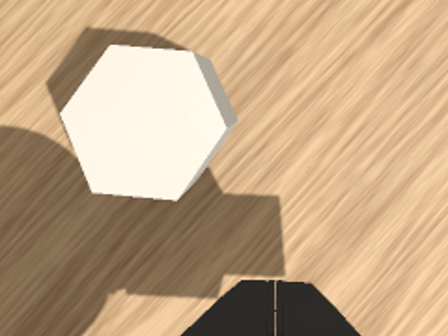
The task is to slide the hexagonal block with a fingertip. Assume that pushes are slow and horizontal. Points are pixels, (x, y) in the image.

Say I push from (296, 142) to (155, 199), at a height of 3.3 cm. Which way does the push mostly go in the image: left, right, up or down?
left

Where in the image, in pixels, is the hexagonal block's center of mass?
(158, 117)

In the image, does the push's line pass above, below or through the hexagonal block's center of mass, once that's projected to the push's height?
Below it

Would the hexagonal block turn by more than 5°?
Yes
